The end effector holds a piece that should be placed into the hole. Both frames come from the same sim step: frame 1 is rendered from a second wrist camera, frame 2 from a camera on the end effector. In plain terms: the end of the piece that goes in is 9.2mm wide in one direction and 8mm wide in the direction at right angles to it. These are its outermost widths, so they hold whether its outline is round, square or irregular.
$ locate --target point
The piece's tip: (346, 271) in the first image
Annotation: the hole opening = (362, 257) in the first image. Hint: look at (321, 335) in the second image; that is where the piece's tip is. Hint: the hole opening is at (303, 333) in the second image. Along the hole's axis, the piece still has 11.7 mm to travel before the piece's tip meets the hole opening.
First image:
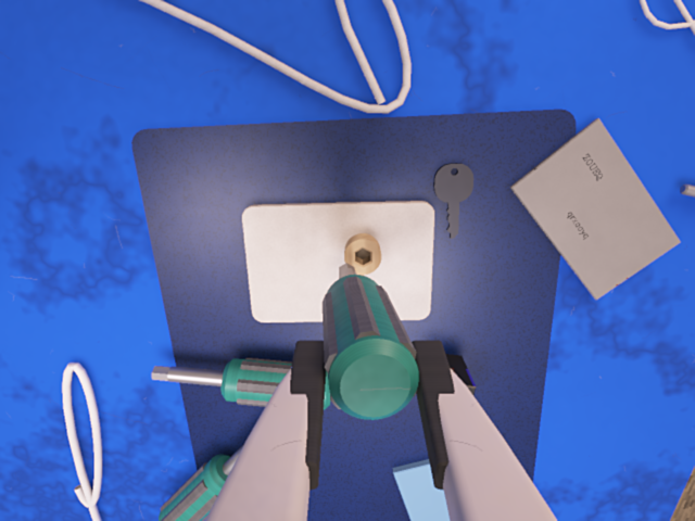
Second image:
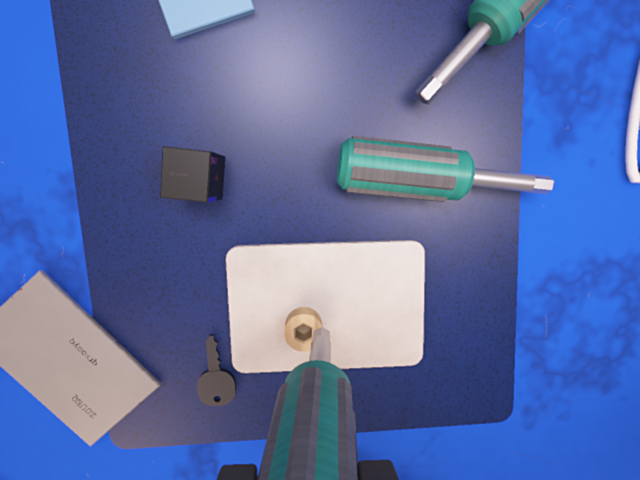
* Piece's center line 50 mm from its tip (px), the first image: (355, 306)
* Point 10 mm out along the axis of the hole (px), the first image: (363, 263)
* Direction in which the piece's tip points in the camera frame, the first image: [-0.07, -0.26, 0.96]
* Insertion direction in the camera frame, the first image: [0.01, -0.32, 0.95]
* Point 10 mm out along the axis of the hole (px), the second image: (303, 341)
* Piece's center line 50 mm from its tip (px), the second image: (316, 397)
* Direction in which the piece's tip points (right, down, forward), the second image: [0.04, -0.21, 0.98]
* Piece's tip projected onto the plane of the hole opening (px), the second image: (320, 326)
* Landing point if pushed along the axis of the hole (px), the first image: (346, 263)

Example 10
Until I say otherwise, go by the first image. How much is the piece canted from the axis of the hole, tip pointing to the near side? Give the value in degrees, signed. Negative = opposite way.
-3

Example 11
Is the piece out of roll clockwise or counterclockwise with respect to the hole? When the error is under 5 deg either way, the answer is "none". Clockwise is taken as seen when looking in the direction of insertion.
none

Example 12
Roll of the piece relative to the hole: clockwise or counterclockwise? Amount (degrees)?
Clockwise, 1 deg

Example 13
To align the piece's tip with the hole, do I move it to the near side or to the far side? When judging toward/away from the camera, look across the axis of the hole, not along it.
Near side

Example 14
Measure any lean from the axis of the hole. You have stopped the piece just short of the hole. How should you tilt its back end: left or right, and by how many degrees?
Left, 5°

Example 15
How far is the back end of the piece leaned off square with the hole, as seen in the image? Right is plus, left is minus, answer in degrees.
5°

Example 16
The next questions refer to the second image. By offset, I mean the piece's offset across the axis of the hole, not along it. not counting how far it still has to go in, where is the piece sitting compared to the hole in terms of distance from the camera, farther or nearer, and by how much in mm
nearer, 3.0 mm

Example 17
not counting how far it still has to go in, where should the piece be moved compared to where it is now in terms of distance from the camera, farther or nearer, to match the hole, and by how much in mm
farther, 3.0 mm
